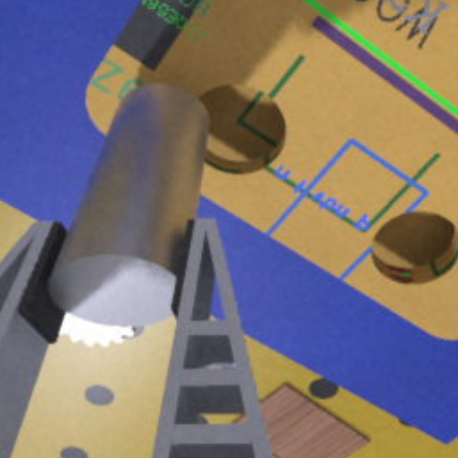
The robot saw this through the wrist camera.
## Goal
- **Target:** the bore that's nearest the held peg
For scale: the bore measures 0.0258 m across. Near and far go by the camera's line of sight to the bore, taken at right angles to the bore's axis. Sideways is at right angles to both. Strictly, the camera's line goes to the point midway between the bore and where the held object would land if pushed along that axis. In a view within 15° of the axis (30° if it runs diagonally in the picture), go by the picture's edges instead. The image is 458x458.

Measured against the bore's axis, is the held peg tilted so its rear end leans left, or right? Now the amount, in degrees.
right, 10°
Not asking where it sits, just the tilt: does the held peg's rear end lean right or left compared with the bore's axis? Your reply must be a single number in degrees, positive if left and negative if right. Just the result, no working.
-10
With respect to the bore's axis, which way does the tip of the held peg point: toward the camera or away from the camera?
toward
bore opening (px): [236, 131]
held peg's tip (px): [163, 120]
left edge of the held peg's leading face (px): [117, 107]
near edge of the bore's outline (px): [256, 89]
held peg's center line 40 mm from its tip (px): [125, 268]
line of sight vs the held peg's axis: 42°
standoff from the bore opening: 5.5 mm
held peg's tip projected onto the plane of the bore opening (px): [169, 111]
